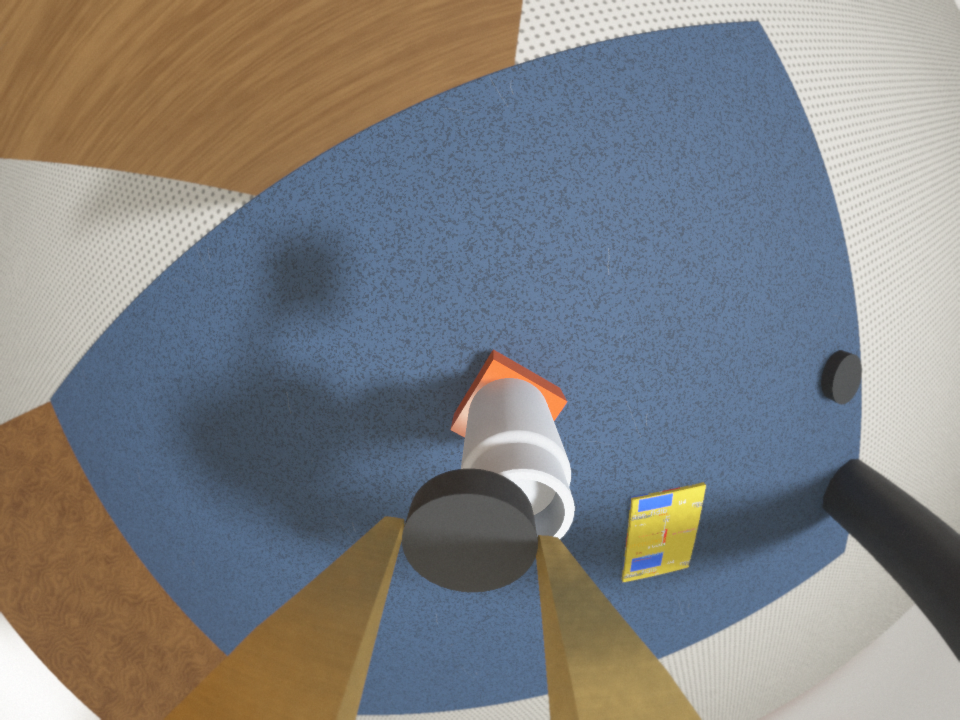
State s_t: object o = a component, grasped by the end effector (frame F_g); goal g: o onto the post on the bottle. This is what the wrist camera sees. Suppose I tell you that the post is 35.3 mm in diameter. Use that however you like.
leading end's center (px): (471, 520)
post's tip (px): (519, 516)
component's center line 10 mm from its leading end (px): (469, 540)
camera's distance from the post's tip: 12.8 cm
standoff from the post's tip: 3 mm
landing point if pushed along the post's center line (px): (471, 515)
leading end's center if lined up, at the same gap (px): (520, 522)
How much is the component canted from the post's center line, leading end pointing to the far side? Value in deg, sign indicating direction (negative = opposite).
0.0
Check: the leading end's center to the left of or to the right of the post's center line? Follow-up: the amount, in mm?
left, 15 mm
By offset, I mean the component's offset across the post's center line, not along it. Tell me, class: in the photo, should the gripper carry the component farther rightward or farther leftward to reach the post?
It should carry it farther rightward.
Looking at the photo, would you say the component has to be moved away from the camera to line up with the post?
Yes
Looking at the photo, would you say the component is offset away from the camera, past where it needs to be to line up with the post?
No
